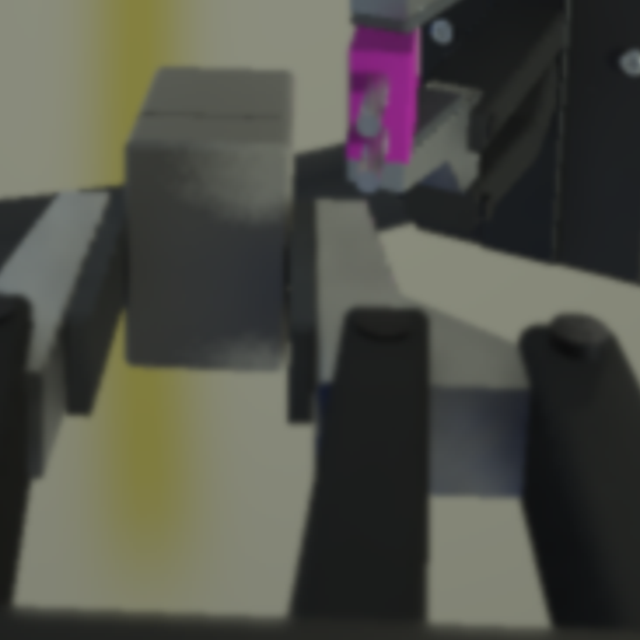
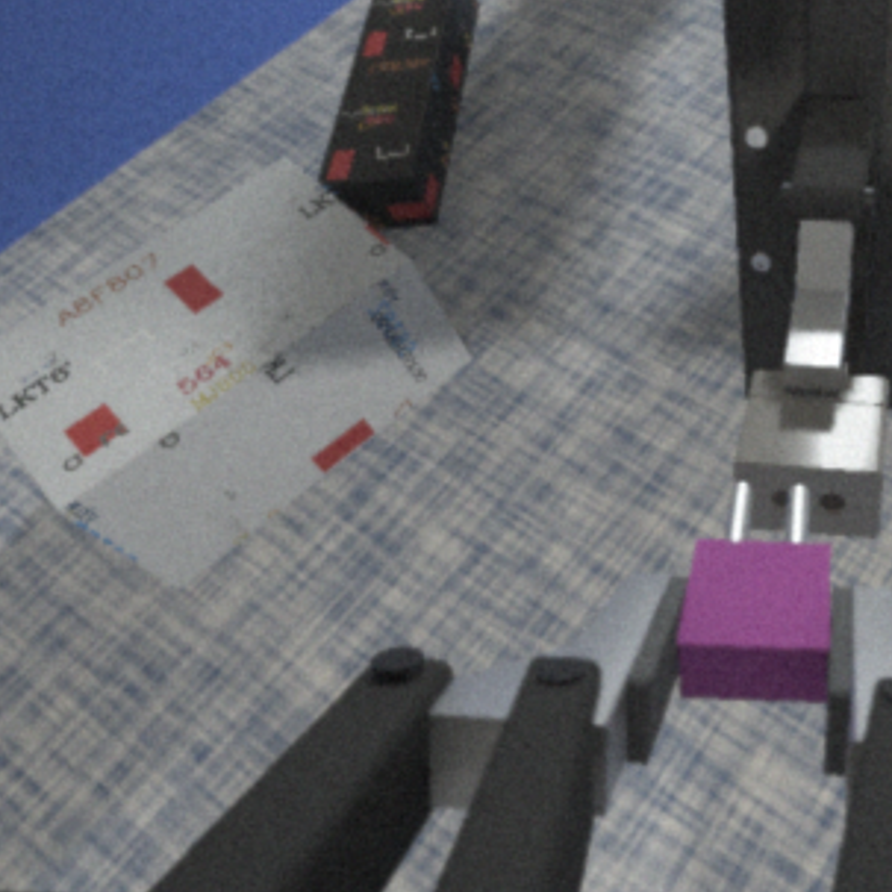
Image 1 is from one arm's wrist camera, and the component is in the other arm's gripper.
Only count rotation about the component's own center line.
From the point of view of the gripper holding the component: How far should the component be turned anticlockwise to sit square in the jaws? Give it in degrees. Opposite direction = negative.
0
